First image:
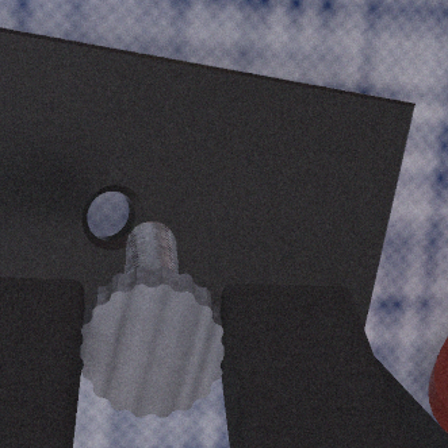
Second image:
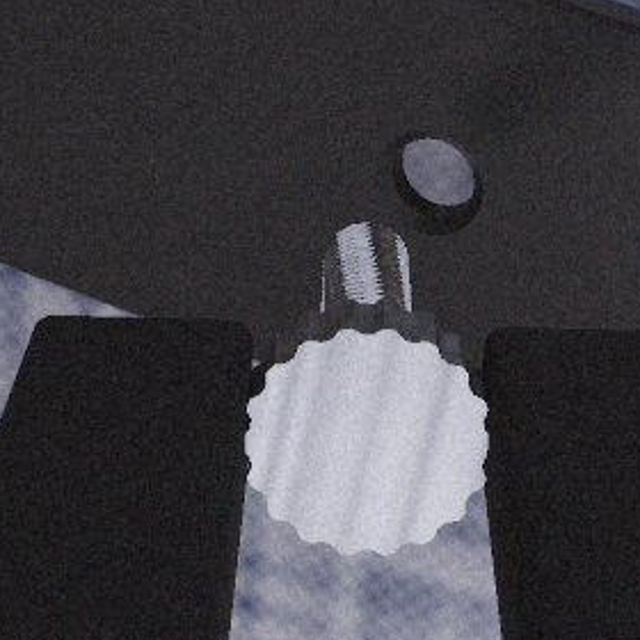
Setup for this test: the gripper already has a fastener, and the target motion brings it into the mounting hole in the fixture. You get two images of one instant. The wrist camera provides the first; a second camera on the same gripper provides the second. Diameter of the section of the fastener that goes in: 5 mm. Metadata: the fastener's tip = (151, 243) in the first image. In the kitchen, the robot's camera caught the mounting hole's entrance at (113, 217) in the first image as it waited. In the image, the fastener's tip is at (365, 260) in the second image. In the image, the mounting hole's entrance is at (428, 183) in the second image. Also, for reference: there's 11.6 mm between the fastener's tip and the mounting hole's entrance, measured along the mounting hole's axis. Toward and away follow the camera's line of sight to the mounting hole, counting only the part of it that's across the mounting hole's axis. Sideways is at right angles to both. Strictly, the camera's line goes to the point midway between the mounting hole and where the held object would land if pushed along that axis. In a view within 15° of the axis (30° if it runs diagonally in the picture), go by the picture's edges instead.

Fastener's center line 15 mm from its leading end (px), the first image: (151, 303)
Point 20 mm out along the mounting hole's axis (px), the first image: (184, 261)
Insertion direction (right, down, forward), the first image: [-0.34, -0.22, 0.91]
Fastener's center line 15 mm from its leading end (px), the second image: (366, 360)
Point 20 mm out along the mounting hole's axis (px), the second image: (311, 327)
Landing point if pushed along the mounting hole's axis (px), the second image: (429, 181)
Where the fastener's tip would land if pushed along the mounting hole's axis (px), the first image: (113, 219)
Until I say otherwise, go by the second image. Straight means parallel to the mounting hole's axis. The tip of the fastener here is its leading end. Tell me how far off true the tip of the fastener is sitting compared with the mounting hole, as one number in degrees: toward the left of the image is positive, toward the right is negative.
12.8°
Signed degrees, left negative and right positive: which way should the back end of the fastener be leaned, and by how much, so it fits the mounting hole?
-12.8°
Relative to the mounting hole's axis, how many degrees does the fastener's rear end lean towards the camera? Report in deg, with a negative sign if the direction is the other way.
17.3
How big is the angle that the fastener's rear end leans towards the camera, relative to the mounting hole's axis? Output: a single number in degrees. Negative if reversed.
17.3
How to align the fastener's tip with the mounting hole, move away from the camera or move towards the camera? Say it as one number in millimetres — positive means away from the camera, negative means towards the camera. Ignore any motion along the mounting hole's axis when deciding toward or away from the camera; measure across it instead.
0.2
